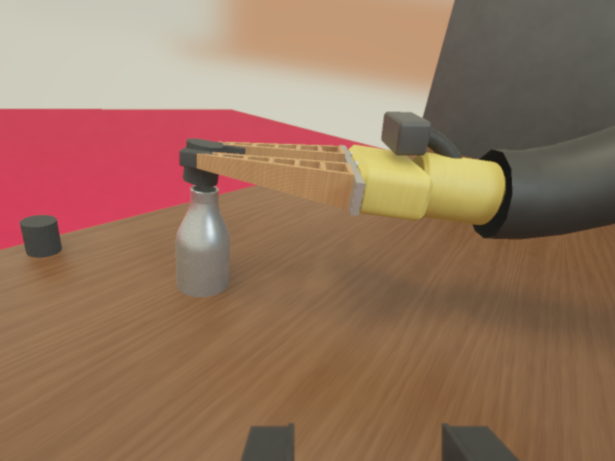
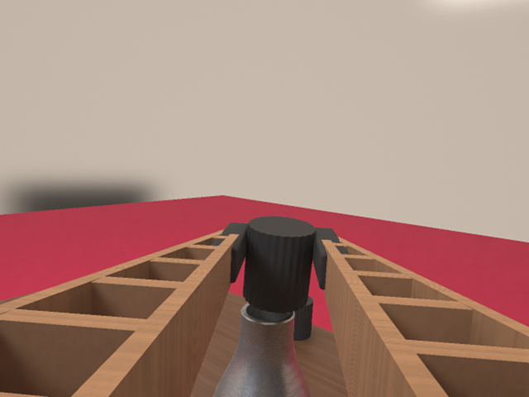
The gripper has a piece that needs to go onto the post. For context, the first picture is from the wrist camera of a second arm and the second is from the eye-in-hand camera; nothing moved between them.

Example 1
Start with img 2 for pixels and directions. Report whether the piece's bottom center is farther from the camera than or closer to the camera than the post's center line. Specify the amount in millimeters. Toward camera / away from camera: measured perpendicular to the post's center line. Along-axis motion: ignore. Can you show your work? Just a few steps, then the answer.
Img 2: bottom at x=275, y=295, post at x=267, y=310
Img 1: bottom at x=200, y=181, post at x=204, y=188
Let g be the gap along the axis, d the offset away from img 2's camera, and s the offset to the right in img 2
s ≈ 2.7 mm
In img 2 it looks 6.3 mm out along the axis: 0.9 g + 0.43 d = 6.3
In img 1 it looks -3.6 mm across the axis (right is positive): -0.97 d + 0.22 s = -3.6
Solving: g = 4.9 mm, d = 4.3 mm
Answer: 4.3 mm farther
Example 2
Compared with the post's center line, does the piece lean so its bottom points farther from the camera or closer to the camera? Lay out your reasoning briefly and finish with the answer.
If it were straight, the piece would be seen about 67° from end-on
It's seen about 62° from end-on
Its back end leans 67 - 62 = 5° closer to the camera, so its bottom points farther from the camera
Answer: farther
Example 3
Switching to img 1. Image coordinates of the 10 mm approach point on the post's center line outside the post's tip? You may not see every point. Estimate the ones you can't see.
x=205, y=176
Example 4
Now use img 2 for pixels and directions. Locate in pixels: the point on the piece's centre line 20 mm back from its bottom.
x=279, y=251
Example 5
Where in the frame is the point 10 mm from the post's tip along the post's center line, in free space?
x=269, y=287
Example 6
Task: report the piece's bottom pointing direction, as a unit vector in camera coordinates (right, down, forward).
[-0.08, 0.97, 0.22]
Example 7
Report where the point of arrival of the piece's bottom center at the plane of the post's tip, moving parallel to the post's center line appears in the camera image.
x=274, y=306
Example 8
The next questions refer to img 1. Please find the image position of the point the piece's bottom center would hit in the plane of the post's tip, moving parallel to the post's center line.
x=200, y=186
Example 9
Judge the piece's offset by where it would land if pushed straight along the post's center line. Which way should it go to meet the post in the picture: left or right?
Right
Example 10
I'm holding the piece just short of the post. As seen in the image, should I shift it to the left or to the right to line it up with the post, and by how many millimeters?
To the right, 3.6 mm
